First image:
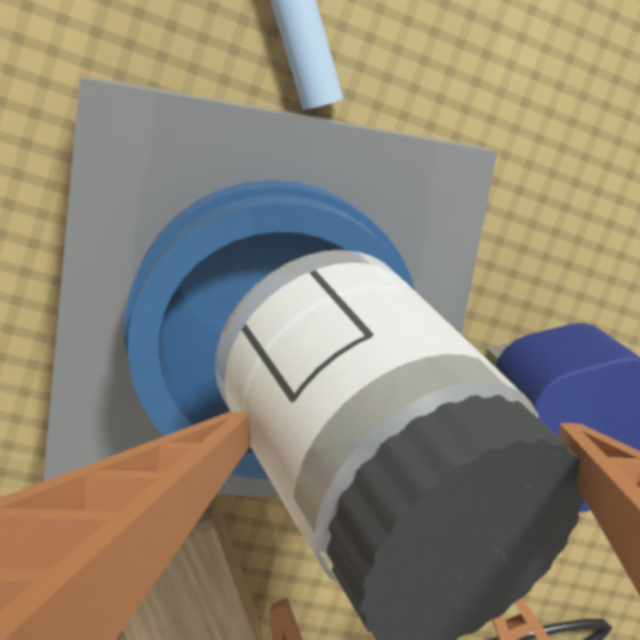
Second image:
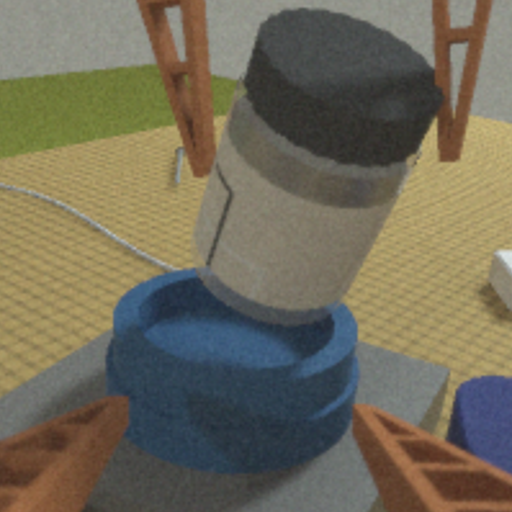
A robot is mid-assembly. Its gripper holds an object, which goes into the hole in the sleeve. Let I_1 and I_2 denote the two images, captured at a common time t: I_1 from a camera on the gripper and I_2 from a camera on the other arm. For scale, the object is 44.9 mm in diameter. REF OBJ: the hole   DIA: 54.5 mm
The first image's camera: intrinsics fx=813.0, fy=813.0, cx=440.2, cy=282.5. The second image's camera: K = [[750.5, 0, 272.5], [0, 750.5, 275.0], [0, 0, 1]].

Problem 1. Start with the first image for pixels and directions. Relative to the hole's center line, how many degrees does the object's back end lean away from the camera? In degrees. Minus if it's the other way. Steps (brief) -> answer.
Leading end at (314, 339)
50 mm back along its center line: (433, 489)
If it were straight, that would be at (349, 438)
The difference has a component of 87.0 px farther from the camera
At about 5.4 px/mm, that's 87.0 / 5.4 = 16.1 mm
Its back end leans asin(16.1 / 50) = 19° that way, so its leading end points closer to the camera
Answer: 19
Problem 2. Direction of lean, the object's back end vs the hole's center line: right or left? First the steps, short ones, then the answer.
Leading end at (314, 339)
50 mm back along its center line: (433, 489)
If it were straight, that would be at (349, 438)
The difference has a component of 70.1 px right
At about 6.09 px/mm, that's 70.1 / 6.09 = 11.5 mm
Its back end leans asin(11.5 / 50) = 13° that way, so its leading end points left
Answer: Right
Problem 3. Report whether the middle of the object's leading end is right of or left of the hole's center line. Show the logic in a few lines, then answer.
Leading end at (314, 339), hole at (282, 347)
Gap along the axis ≈ 14.3 mm
Pushed straight in, it lands at (308, 320)
Its miss has a component of 32.2 px right
Scale that way ≈ 4.38 px/mm
Offset = 32.2 / 4.38 = 7.4 mm
Answer: Right
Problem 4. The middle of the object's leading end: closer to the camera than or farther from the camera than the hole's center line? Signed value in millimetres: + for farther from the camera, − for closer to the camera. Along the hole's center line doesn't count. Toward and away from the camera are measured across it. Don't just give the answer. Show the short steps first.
The first image: leading end at (314, 339), hole at (282, 347)
The second image: leading end at (268, 265), hole at (236, 316)
Let g be the gap along the axis, d the offset away from the first image's camera, and s the offset to the right in the first image
s ≈ 7.4 mm
In the first image it looks 0.1 mm out along the axis: 0.33 g + 0.94 d - 0.05 s = 0.1
In the second image it looks 14.4 mm out along the axis: 0.88 g - 0.47 d - 0.03 s = 14.4
Solving: g = 14.2 mm, d = -4.5 mm
Answer: -4.5
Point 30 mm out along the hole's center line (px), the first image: (293, 395)
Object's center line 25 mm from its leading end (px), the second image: (296, 197)
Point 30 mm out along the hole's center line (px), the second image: (244, 214)
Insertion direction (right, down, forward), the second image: [-0.08, 0.91, 0.42]
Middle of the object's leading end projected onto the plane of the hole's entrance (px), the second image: (264, 311)
